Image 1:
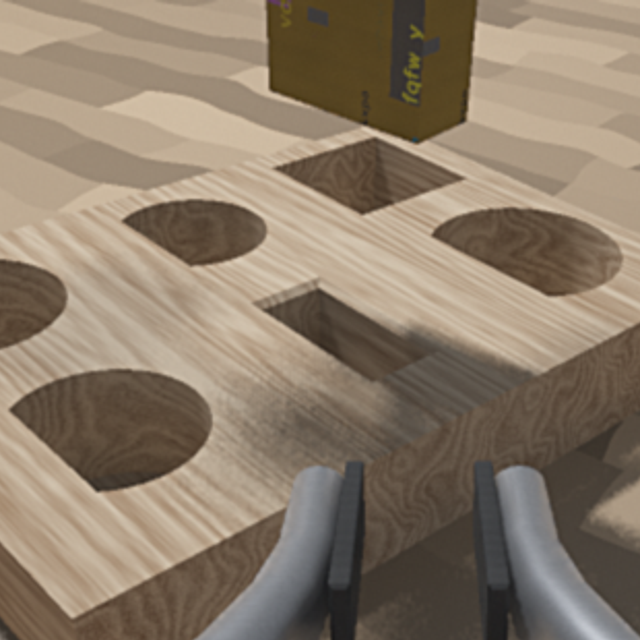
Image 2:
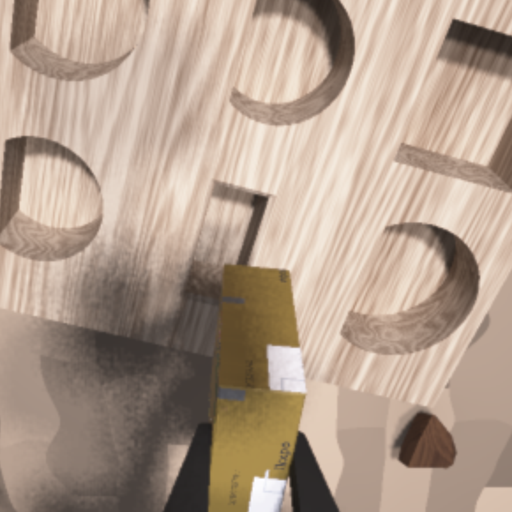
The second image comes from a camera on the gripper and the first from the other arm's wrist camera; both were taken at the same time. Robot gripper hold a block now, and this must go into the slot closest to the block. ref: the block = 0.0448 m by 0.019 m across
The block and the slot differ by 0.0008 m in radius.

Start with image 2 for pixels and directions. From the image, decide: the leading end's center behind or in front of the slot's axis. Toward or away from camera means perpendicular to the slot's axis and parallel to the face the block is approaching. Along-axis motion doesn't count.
Behind
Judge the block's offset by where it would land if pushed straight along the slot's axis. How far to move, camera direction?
1.7 mm toward the camera.
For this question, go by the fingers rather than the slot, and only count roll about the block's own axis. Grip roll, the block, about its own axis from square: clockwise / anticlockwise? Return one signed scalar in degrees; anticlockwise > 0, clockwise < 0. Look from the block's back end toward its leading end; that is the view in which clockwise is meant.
0
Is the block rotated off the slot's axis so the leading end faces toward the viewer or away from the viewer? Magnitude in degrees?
Toward, 1°
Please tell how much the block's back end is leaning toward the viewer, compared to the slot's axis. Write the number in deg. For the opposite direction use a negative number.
-1
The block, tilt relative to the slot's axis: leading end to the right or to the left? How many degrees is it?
Right, 1°
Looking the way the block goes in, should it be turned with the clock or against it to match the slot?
With it
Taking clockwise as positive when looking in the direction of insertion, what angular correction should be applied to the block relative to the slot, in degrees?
9°
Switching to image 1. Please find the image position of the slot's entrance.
x=344, y=325
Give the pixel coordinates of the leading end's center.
x=366, y=107
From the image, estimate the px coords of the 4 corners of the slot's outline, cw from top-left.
x=260, y=303, x=319, y=281, x=432, y=348, x=372, y=376
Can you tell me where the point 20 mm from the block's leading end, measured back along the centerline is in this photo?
x=368, y=17
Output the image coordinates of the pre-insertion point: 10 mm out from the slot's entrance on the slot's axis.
x=344, y=291
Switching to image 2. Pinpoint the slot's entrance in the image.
x=225, y=248
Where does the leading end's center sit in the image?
x=247, y=330
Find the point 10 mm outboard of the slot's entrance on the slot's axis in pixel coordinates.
x=225, y=260
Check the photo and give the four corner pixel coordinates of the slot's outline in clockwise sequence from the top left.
x=214, y=185, x=269, y=199, x=234, y=306, x=184, y=294
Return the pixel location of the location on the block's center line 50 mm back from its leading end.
x=249, y=443
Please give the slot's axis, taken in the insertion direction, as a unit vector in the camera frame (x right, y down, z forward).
[0.03, -0.52, 0.85]
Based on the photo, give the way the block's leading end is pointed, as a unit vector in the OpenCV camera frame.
[0.04, -0.54, 0.84]
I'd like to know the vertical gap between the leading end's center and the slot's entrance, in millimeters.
55.3 mm
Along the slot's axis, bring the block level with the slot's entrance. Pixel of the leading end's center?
x=244, y=252
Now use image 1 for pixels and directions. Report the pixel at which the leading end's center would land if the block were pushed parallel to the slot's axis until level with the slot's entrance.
x=364, y=316
